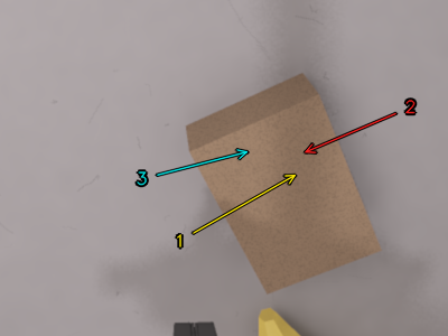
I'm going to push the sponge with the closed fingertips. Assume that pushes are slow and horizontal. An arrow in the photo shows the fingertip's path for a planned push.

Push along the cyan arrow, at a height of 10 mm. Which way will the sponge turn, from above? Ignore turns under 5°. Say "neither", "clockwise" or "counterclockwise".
clockwise
